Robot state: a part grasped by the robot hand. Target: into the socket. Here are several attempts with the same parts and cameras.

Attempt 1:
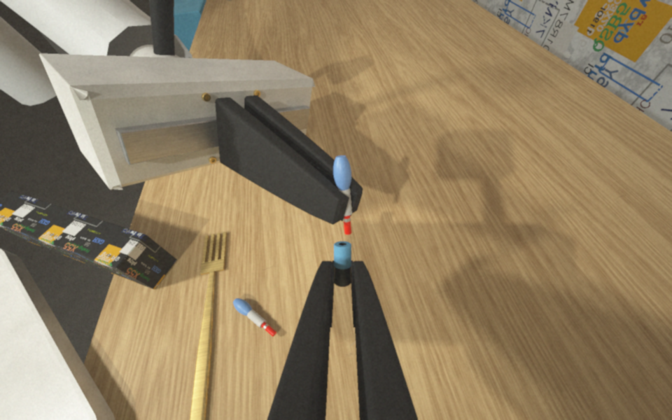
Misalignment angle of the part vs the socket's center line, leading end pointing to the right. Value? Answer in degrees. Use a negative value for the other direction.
5

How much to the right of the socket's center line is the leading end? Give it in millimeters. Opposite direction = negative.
3.0
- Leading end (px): (348, 233)
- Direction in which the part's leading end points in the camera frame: [0.09, 0.91, 0.40]

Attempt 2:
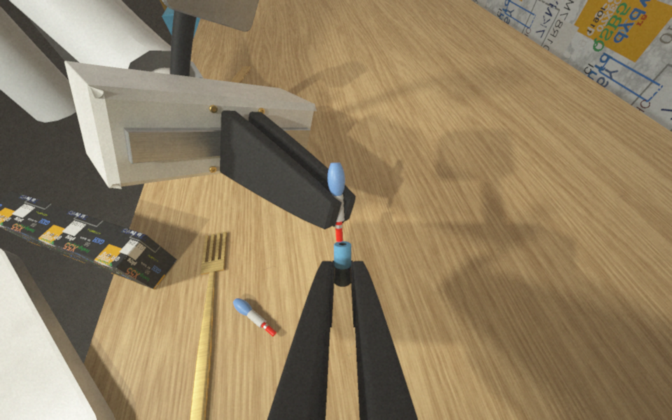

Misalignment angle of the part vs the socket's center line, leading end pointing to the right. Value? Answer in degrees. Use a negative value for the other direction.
3

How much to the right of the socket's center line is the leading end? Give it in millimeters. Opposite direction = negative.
-1.6
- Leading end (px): (339, 240)
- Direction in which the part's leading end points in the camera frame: [0.05, 0.96, 0.27]

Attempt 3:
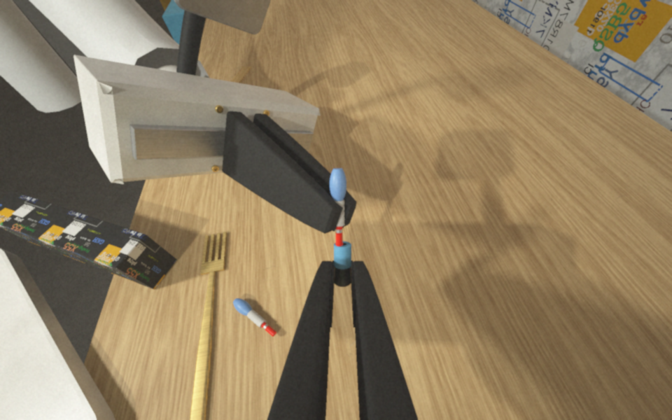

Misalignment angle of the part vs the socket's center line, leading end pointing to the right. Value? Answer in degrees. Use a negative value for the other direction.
1

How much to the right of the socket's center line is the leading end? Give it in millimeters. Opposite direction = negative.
-1.8
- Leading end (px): (339, 245)
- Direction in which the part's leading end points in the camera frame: [0.01, 0.96, 0.27]

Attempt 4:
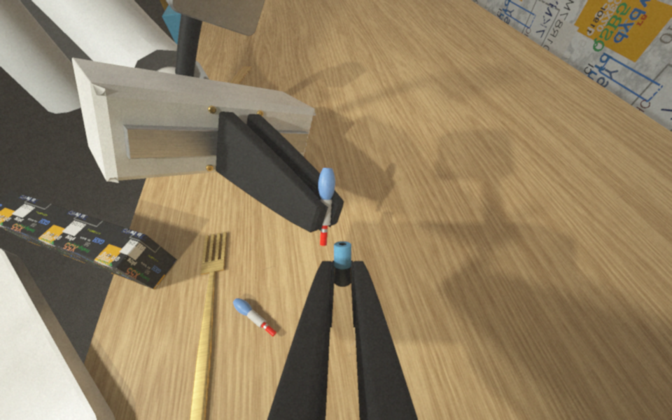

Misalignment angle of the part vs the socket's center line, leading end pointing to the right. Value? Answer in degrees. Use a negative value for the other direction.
-4

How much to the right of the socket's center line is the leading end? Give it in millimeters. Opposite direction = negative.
-10.5
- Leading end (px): (323, 244)
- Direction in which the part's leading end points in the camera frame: [-0.07, 0.98, 0.18]

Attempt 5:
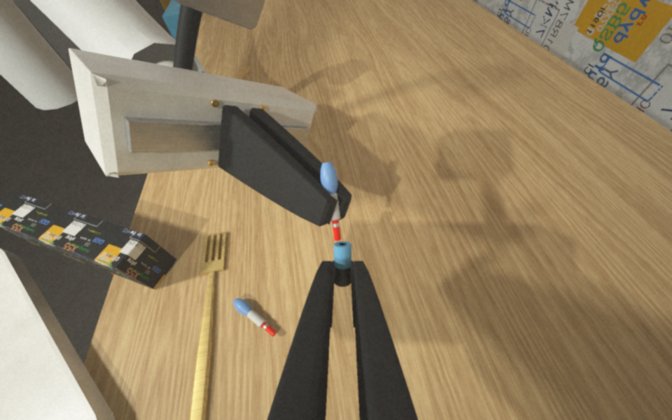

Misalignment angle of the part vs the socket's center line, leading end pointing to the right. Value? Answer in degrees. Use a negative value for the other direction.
8

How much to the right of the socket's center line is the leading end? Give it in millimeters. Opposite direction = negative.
-2.6
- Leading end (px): (337, 239)
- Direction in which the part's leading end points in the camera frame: [0.13, 0.98, 0.16]

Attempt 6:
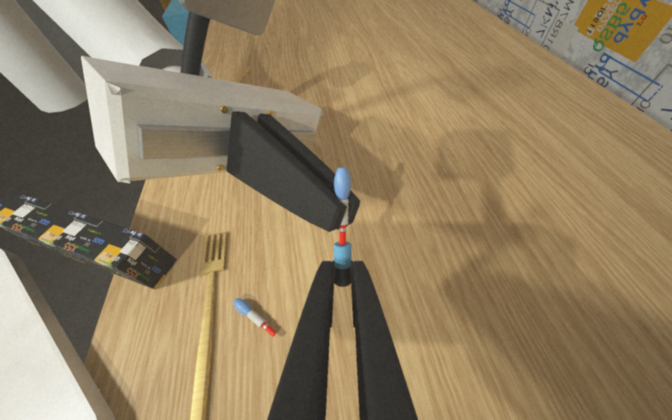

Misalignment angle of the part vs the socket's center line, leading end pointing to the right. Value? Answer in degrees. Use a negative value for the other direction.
0

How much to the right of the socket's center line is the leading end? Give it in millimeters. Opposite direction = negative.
0.0
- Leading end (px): (342, 243)
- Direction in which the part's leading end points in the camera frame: [0.00, 0.97, 0.26]

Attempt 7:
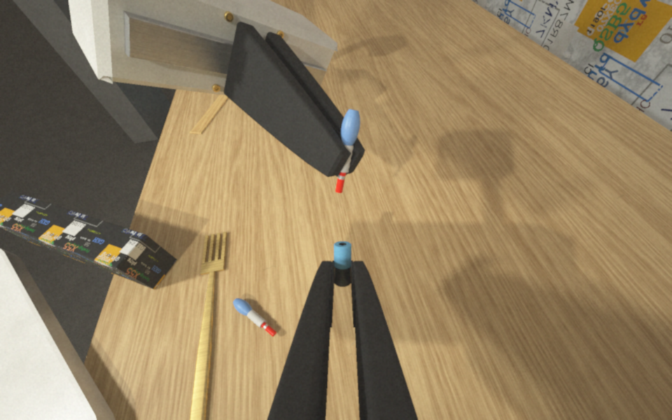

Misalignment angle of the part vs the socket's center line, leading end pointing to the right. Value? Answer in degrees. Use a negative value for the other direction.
-10

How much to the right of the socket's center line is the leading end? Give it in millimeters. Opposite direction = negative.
-2.0
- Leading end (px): (338, 191)
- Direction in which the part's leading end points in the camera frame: [-0.18, 0.90, 0.40]

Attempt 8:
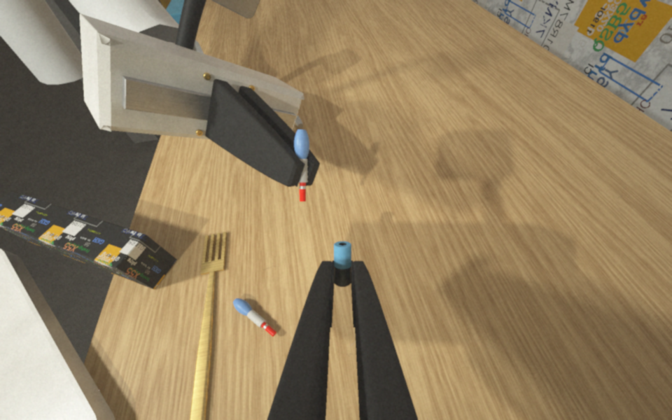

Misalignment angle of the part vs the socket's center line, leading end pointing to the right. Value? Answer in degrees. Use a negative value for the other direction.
-1

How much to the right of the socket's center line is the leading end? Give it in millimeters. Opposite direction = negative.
-22.4
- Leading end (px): (302, 201)
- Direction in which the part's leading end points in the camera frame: [-0.02, 0.97, 0.22]
